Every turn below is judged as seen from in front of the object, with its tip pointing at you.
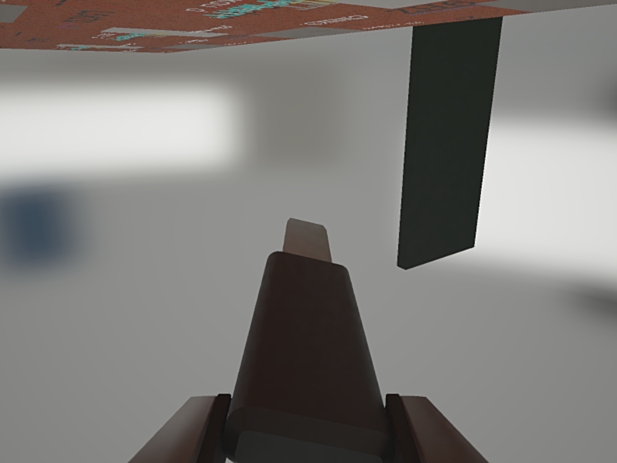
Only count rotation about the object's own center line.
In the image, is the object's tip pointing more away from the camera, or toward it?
away
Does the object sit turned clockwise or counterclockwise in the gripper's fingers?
counterclockwise
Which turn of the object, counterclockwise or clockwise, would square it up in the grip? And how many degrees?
clockwise, 13.4°
